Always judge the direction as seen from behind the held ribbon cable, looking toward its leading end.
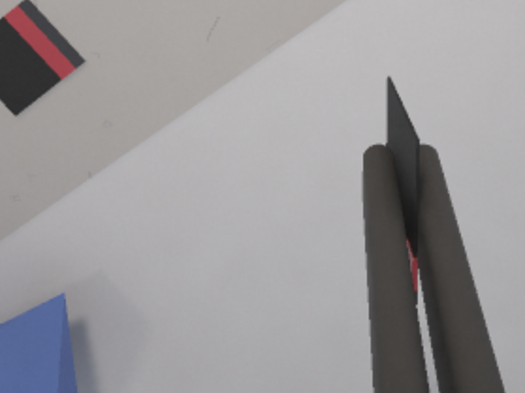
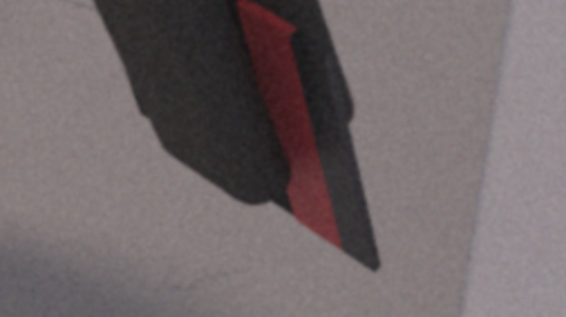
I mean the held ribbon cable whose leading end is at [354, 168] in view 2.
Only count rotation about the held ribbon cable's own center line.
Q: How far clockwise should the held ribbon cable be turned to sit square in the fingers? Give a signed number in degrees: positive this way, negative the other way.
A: +5.6
